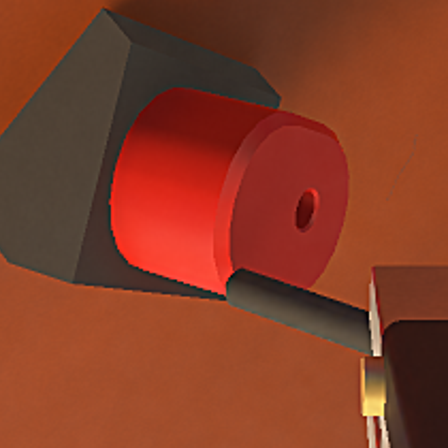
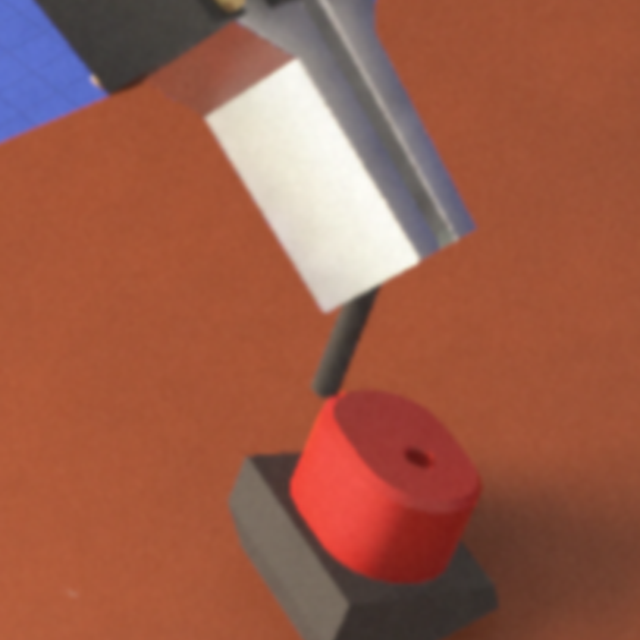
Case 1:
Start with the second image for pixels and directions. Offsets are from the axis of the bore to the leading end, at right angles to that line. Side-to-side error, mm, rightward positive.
-18 mm
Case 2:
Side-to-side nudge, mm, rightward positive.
18 mm
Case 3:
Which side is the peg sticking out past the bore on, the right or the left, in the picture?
left
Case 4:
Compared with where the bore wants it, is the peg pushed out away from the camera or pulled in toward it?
Pushed out
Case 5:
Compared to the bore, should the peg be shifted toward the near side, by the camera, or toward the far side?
Toward the near side, 4 mm.
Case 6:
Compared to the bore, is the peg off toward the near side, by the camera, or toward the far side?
Toward the far side, 4 mm.
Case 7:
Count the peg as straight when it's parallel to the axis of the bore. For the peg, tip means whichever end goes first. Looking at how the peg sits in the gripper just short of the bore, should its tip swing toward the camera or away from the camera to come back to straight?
Its tip should swing 2° toward the camera.
